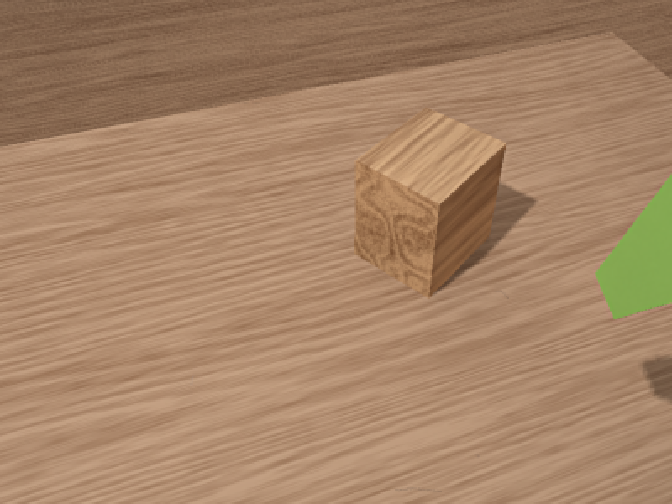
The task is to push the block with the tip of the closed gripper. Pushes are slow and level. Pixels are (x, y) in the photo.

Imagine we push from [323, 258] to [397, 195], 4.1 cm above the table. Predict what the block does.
It slides, and turns clockwise by about 15° (seen from above).
